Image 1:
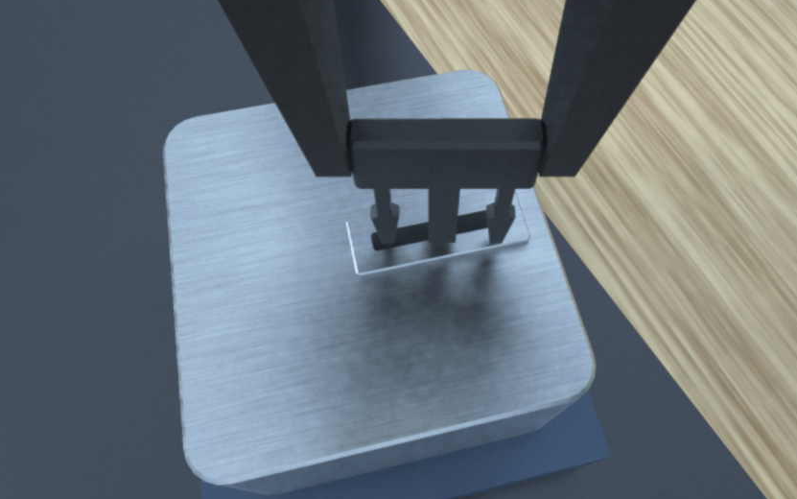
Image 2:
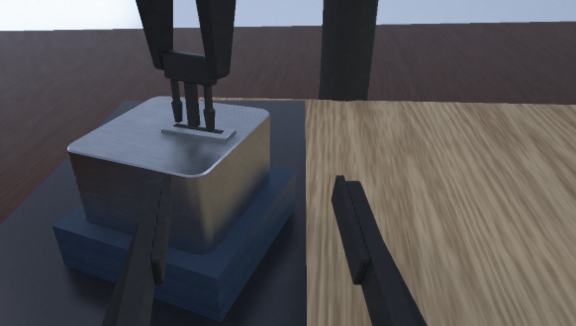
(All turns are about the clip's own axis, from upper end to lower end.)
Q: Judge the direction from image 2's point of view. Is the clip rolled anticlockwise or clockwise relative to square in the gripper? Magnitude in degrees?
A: 0°
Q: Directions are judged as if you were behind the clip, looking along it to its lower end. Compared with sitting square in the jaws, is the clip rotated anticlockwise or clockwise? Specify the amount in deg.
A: 0°
